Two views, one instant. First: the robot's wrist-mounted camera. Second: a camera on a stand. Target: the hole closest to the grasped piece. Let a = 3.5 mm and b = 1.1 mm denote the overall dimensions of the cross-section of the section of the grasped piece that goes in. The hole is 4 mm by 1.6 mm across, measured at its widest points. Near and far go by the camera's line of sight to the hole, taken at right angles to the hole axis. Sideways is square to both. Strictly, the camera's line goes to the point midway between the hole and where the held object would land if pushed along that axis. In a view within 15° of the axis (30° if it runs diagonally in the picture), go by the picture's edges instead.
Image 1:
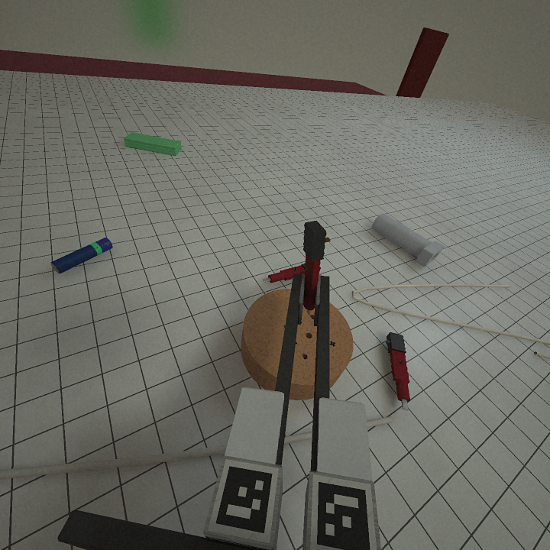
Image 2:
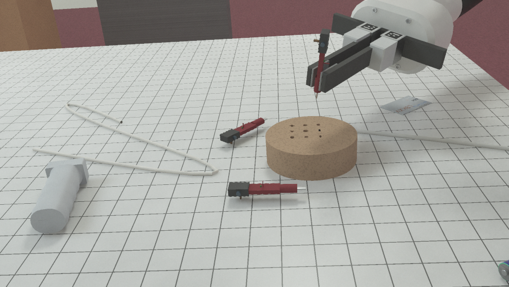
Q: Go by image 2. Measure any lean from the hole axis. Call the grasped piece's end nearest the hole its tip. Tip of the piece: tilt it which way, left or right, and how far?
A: 7° to the right

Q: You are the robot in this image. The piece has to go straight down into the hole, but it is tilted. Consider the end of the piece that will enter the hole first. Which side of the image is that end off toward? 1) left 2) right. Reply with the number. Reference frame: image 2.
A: 1

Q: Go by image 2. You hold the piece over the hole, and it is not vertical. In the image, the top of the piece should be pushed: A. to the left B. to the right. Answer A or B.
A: A

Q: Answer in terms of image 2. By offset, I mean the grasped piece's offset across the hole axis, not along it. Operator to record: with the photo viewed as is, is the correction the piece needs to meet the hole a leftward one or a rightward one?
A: Rightward

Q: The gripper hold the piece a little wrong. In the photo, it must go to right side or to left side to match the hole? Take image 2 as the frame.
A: Right side

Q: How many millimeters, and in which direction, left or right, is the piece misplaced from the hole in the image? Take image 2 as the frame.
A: 2 mm, left

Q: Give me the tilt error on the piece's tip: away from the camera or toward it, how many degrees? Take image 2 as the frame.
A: Away from the camera, 9°
